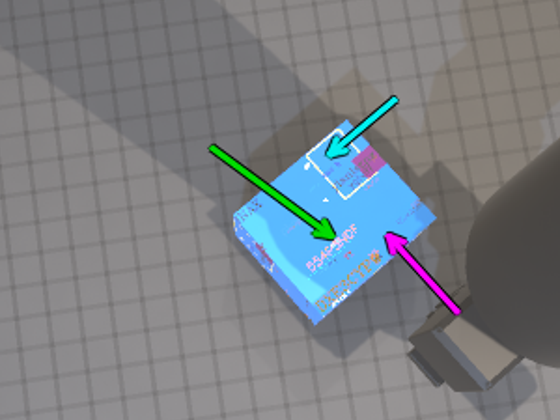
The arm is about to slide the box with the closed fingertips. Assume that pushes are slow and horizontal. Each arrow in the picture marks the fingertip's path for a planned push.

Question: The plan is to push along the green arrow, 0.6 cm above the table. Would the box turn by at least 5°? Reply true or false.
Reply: false
